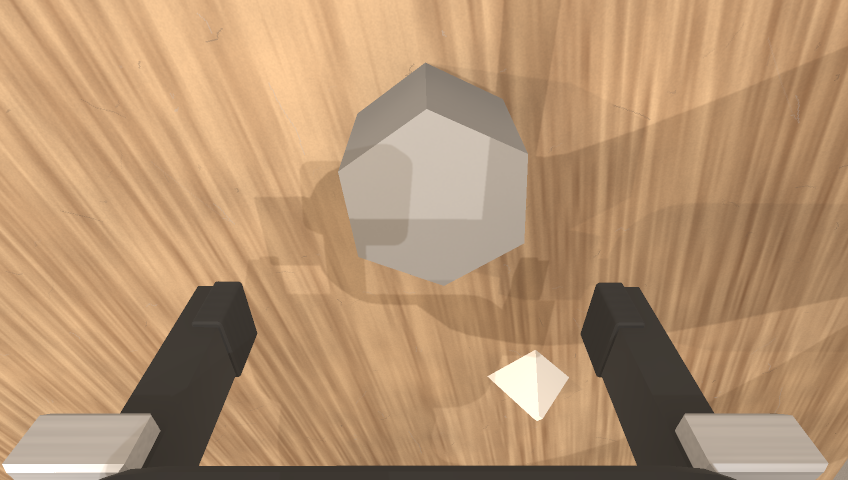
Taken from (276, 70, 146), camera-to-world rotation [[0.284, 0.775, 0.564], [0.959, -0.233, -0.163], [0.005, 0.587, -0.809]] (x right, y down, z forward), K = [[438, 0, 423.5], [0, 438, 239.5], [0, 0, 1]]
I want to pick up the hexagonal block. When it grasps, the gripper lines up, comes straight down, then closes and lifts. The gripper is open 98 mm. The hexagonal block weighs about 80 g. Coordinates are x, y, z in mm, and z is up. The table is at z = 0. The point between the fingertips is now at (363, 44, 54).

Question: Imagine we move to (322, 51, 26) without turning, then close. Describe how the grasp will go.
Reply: It's held firmly, and lifts cleanly.

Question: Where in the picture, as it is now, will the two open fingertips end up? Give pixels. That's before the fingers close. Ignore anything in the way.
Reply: (230, 132) and (572, 134)

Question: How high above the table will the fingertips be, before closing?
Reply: 26 mm

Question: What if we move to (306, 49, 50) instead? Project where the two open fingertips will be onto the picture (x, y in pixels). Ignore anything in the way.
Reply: (146, 111) and (585, 114)

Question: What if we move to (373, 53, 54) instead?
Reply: (293, 325) and (619, 325)
